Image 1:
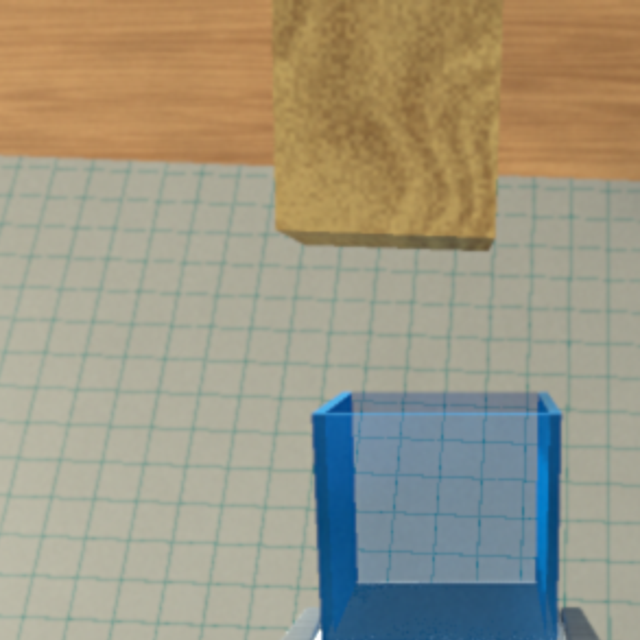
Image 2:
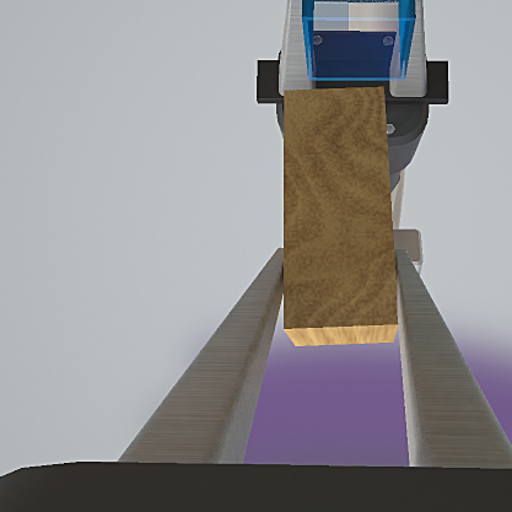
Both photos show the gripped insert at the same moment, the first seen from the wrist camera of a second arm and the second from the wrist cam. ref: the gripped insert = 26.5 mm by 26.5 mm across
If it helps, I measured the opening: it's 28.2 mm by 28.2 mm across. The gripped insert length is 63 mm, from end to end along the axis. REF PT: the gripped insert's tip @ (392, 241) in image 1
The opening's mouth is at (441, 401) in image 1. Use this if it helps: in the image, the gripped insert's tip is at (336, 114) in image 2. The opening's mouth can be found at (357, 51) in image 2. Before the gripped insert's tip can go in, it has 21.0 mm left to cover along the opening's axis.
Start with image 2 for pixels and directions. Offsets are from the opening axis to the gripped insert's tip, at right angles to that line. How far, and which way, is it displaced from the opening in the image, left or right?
6.3 mm left
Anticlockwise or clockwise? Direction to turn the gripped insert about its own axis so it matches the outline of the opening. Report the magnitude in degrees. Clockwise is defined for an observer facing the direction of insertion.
clockwise, 2 degrees
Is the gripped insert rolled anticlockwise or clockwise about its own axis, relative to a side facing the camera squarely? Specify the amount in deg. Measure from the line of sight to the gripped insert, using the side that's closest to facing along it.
anticlockwise, 1 degree
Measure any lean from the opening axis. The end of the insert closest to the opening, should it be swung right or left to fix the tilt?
It should be swung right.
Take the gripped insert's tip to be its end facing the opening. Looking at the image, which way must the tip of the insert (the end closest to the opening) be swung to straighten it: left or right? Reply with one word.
right
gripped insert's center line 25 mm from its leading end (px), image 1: (393, 35)
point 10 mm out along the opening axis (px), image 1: (440, 327)
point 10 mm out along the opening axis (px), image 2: (358, 80)
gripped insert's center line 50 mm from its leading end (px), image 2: (341, 284)
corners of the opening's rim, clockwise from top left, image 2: (307, 20), (410, 21), (400, 78), (312, 77)
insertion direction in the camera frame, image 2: [-0.01, -0.95, 0.31]
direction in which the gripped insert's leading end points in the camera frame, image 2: [-0.04, -0.94, 0.33]
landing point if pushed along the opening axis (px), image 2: (336, 51)
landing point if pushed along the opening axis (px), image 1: (395, 401)
